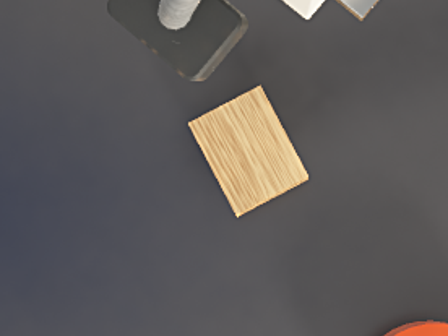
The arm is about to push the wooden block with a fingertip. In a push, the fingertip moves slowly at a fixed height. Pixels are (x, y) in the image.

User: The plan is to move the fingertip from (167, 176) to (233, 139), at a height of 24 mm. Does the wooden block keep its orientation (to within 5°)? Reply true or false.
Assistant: false
